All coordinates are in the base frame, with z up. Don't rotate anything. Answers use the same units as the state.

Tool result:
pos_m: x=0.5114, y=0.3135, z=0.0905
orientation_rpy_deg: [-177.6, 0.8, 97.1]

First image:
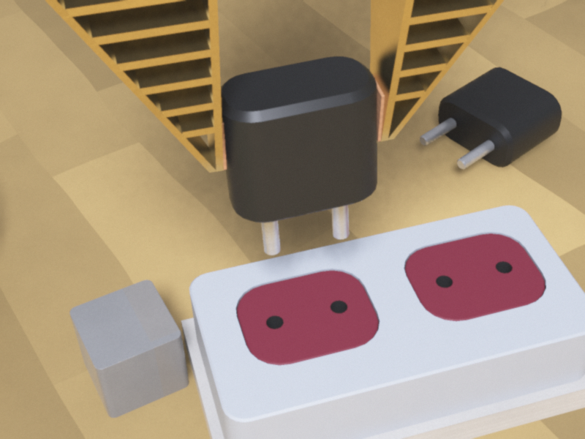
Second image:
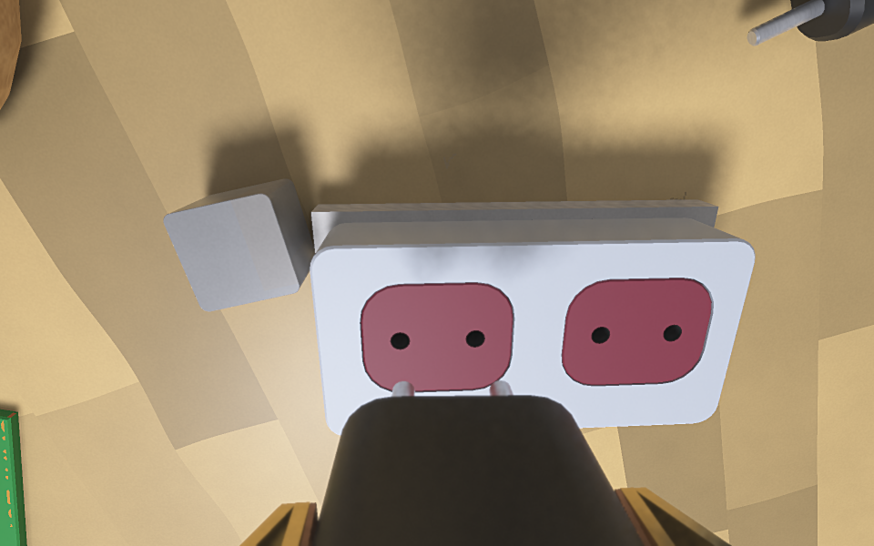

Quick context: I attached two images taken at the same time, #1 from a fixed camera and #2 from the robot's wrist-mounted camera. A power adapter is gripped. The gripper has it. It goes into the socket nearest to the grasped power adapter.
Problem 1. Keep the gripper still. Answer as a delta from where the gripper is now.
x=0.0000, y=0.0000, z=0.0000
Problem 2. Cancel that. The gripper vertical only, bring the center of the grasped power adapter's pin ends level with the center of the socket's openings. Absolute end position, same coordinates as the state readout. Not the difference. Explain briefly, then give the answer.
Now at x=0.5114, y=0.3135, z=0.0905
Move by x=0.0000, y=0.0000, z=-0.0255
x: 0.5114 + 0.0000 = 0.5114
y: 0.3135 + 0.0000 = 0.3135
z: 0.0905 - 0.0255 = 0.0650
Answer: x=0.5114, y=0.3135, z=0.0650
